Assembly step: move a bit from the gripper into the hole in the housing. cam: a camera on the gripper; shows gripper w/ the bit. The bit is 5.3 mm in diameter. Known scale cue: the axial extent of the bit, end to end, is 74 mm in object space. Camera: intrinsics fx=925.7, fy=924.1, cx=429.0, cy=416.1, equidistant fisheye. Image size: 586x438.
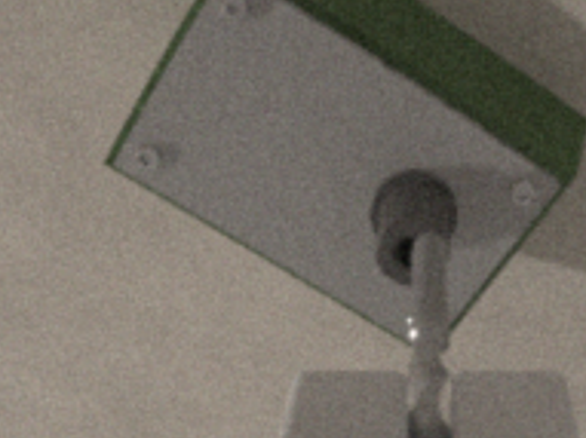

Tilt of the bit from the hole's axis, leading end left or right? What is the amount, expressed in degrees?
0 deg

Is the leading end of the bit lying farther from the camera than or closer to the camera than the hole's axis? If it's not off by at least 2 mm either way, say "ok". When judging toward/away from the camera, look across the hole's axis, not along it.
Closer

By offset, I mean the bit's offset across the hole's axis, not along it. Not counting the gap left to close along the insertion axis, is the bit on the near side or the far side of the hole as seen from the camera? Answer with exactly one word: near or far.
near

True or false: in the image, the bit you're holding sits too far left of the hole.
False

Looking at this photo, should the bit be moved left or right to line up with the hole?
It should be moved left.

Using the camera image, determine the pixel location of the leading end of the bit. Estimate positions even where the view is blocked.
[429, 246]

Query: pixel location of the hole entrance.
[412, 253]

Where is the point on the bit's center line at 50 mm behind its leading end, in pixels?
[430, 409]

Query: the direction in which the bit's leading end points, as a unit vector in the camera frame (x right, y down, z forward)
[0.00, -0.53, 0.85]

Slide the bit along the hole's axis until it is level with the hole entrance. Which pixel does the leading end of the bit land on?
[429, 226]
